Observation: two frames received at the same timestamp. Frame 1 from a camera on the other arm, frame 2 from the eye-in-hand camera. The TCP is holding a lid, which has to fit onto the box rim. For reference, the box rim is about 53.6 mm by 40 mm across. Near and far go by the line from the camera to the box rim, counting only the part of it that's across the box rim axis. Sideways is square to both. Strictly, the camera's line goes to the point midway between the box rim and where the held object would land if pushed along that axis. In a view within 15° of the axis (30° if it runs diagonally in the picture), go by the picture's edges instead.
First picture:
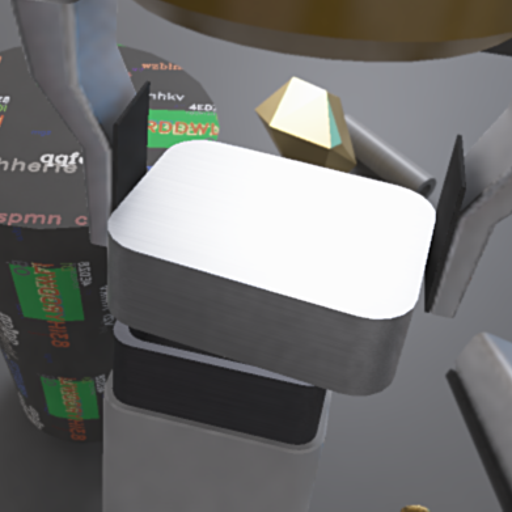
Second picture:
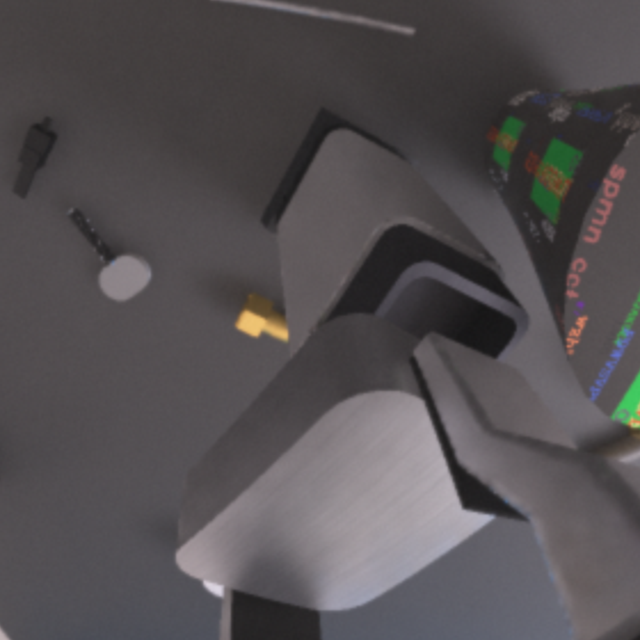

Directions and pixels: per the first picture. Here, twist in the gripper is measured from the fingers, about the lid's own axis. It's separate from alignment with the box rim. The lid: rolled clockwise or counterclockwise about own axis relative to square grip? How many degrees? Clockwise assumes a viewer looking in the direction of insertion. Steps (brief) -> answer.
Across its leading end, its midline runs from [138, 253] to [405, 330]
Square in the fingers, that would run from [132, 262] to [406, 320]
So it's rolled about 7° clockwise
Answer: clockwise, 7 degrees

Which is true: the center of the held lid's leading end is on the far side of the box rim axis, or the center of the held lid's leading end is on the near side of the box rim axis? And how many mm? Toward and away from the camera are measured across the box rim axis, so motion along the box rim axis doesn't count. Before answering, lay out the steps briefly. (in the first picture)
The first picture: leading end at [265, 290], box rim at [232, 311]
The second picture: leading end at [341, 453], box rim at [418, 372]
Let g be the gap along the axis, d the offset away from the first picture's camera, and s the offset to the right in the first picture
s ≈ 7.1 mm
In the first picture it looks 5.3 mm out along the axis: 0.76 g + 0.65 d - 0.01 s = 5.3
In the second picture it looks -20.2 mm across the axis (right is positive): 0.68 d - 0.73 s = -20.2
Solving: g = 26.0 mm, d = -22.1 mm
Answer: near side, 22.1 mm

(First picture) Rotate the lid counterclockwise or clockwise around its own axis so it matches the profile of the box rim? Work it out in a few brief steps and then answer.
Across its leading end, its midline runs from [138, 253] to [405, 330]
Matched to the box rim, that would run from [132, 262] to [406, 320]
So it's rolled about 7° clockwise
Answer: counterclockwise
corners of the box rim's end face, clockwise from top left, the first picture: [153, 246], [343, 285], [328, 390], [106, 340]
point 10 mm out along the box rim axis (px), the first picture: [235, 280]
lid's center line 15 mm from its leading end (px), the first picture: [274, 233]
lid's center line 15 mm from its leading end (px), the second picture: [351, 512]
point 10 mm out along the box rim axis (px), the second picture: [428, 399]
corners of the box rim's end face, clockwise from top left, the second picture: [415, 253], [538, 317], [416, 458], [295, 421]
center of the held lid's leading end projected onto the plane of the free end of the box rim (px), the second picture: [326, 372]
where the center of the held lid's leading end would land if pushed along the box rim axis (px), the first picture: [252, 377]

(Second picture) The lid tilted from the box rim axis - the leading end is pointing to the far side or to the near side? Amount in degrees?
0 degrees

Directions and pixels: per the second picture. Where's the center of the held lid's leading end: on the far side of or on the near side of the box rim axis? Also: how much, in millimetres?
near side, 8.9 mm
